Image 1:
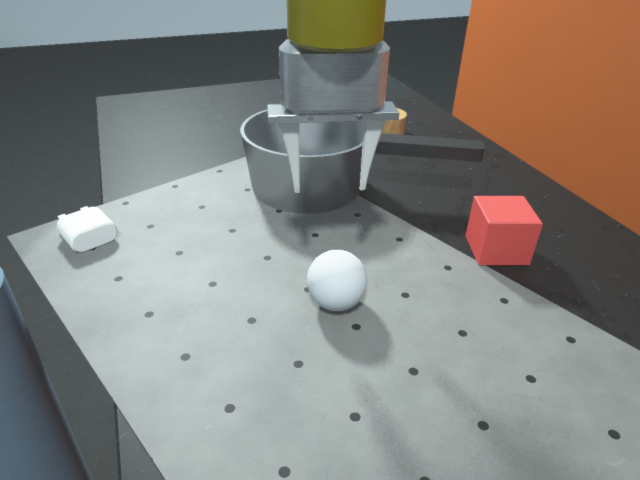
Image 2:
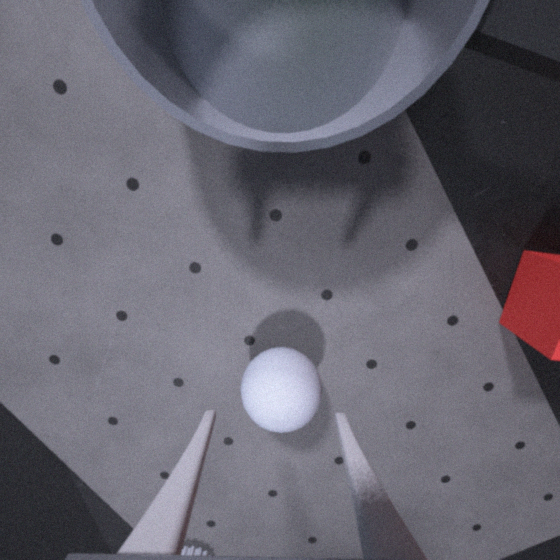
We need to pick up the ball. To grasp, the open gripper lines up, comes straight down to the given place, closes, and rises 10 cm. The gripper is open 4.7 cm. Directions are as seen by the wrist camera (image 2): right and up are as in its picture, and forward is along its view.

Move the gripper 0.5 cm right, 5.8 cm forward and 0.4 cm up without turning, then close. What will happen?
It slips out as the fingers close.

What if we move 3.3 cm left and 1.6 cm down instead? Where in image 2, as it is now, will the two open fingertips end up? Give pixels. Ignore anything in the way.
[132, 455] and [251, 457]

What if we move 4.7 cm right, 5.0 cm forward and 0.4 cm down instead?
[320, 385] and [407, 387]

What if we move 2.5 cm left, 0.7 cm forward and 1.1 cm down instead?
[159, 433] and [272, 435]
